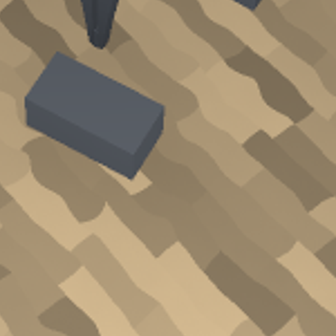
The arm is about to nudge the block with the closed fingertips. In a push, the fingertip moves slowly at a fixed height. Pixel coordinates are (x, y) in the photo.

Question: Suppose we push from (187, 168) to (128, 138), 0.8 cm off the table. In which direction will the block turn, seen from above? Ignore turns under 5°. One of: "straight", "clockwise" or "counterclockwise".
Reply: straight
